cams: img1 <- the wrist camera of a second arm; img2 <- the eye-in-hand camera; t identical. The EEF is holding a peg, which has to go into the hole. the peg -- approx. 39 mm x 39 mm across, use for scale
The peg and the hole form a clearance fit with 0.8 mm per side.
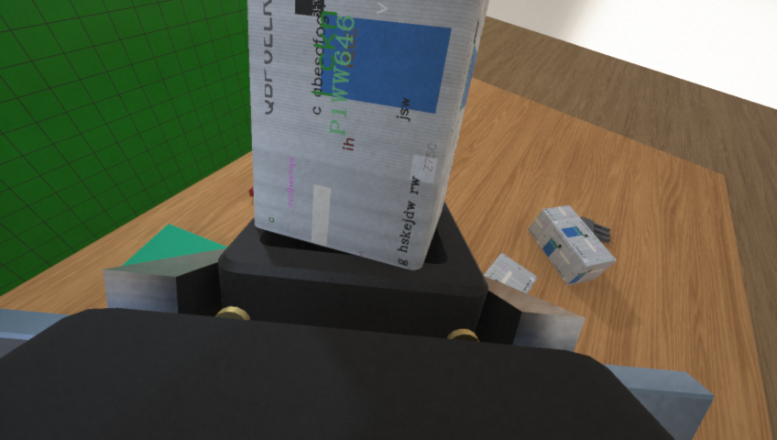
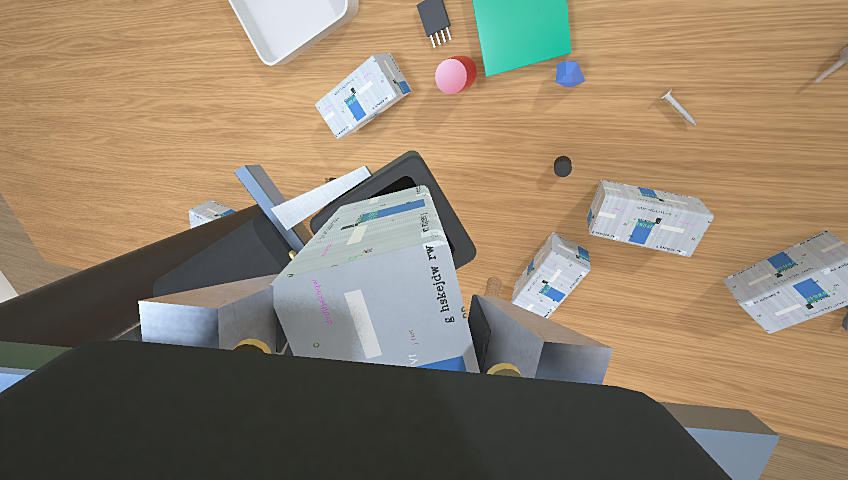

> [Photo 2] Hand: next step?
Roll the peg 17° anticlockwise, as seen from its rear end. Then slide it straight in.
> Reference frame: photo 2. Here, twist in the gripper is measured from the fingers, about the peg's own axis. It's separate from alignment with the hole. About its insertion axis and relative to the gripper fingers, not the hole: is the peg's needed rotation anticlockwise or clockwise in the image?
clockwise
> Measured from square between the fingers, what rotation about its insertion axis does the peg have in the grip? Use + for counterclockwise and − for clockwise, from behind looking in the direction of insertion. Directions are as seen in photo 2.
22°
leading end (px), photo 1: [361, 214]
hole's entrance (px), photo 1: [359, 215]
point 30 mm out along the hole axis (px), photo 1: [373, 95]
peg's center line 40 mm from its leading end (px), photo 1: [380, 45]
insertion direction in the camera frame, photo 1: [-0.13, 0.91, 0.40]
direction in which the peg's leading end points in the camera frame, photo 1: [-0.13, 0.91, 0.40]
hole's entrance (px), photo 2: [393, 238]
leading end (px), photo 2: [394, 239]
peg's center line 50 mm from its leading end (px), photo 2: [387, 288]
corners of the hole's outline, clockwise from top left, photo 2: [327, 223], [408, 172], [457, 252], [379, 297]
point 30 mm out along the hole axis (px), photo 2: [390, 262]
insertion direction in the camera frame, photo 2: [-0.03, -0.27, 0.96]
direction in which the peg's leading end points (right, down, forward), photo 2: [-0.02, -0.28, 0.96]
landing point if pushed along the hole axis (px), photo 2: [394, 238]
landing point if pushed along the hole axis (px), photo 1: [361, 215]
